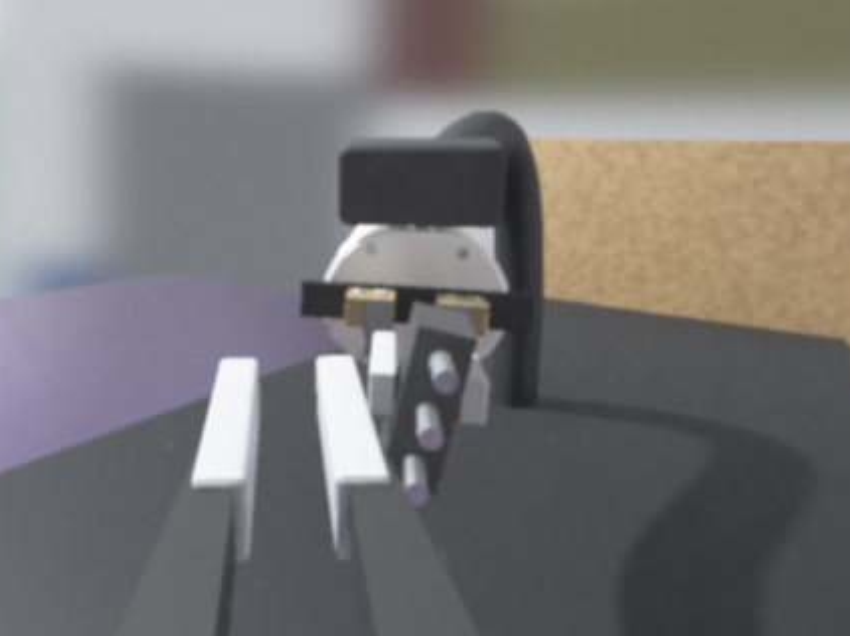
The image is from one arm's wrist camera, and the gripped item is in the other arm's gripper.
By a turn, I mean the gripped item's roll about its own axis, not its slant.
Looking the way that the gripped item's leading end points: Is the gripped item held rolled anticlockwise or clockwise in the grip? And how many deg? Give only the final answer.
10 deg anticlockwise
